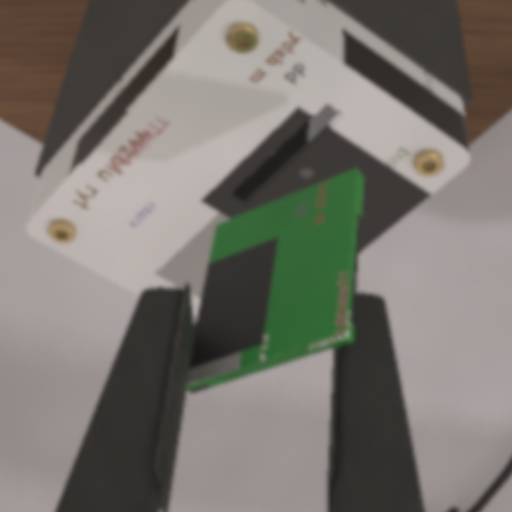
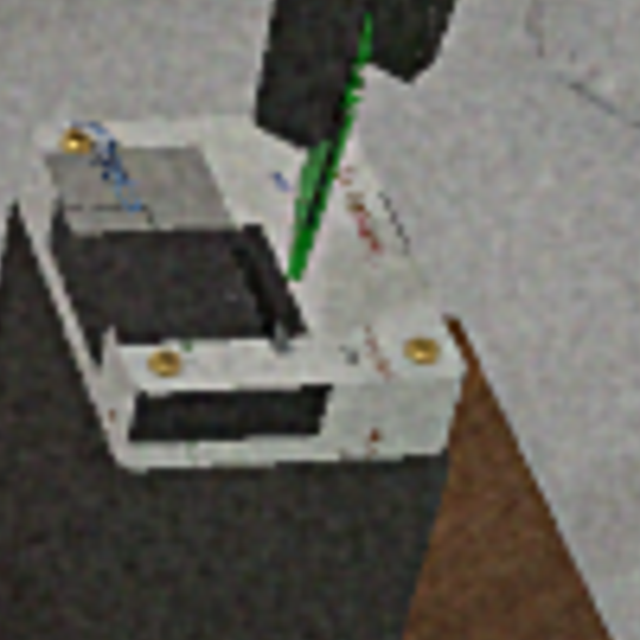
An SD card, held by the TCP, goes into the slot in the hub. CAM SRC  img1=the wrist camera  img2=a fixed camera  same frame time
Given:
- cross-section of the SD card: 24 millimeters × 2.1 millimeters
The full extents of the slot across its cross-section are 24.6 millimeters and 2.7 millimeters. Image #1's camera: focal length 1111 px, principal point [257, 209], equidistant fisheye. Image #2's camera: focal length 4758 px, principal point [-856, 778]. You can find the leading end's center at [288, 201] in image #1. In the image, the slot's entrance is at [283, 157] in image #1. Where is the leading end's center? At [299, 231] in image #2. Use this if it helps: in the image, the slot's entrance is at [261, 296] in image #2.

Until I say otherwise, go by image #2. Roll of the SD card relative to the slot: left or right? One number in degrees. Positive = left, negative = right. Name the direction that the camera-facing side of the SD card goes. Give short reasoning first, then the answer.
Across its leading end, its midline runs from [291, 229] to [306, 233]
Matched to the slot, that would run from [291, 231] to [306, 231]
So it's rolled about 20° left
So: 20

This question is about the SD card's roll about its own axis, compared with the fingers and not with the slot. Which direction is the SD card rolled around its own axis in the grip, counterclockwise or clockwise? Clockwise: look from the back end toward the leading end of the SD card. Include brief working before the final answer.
Across its leading end, its midline runs from [291, 229] to [306, 233]
Square in the fingers, that would run from [292, 227] to [305, 234]
So it's rolled about 30° counterclockwise
So: counterclockwise

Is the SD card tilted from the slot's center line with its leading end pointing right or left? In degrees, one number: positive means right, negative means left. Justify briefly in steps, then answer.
Leading end at [299, 231]
30 mm back along its center line: [357, 53]
If it were straight, that would be at [342, 53]
The difference has a component of 15.2 px right
At about 7.57 px/mm, that's 15.2 / 7.57 = 2.0 mm
Its back end leans asin(2.0 / 30) = 4° that way, so its leading end points left
So: -4

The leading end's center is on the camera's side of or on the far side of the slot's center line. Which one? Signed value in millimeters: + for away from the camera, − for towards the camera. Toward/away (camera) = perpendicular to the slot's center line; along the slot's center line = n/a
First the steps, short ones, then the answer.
Image #2: leading end at [299, 231], slot at [261, 296]
Image #1: leading end at [288, 201], slot at [283, 157]
Let g be the gap along the axis, d the offset away from image #2's camera, and s the offset to the right in image #2
s ≈ 2.9 mm
In image #2 it looks 9.8 mm out along the axis: 0.8 g + 0.6 d = 9.8
In image #1 it looks 1.1 mm across the axis (right is positive): -0.86 d - 0.5 s = 1.1
Solving: g = 14.5 mm, d = -3.0 mm
So: -3.0

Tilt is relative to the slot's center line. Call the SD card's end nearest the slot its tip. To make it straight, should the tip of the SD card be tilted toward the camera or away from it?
The tip should be tilted 2° away from the camera.

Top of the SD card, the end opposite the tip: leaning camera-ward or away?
Away
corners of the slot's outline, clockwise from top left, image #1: [230, 196], [326, 105], [340, 114], [243, 204]
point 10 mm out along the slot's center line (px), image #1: [280, 200]
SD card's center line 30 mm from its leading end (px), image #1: [266, 353]
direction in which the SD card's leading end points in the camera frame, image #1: [0.11, -0.65, 0.75]
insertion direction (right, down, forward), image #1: [0.05, -0.68, 0.73]
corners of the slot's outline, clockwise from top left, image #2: [229, 243], [247, 242], [294, 350], [276, 351]
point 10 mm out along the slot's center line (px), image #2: [275, 240]
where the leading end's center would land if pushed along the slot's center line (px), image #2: [279, 312]
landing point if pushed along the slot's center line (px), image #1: [291, 138]
